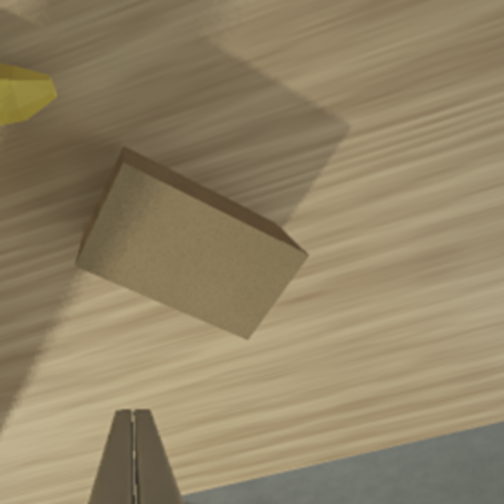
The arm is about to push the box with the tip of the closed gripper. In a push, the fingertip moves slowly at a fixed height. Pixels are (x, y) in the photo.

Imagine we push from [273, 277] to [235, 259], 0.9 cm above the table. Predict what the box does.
It slides along with almost no turn.
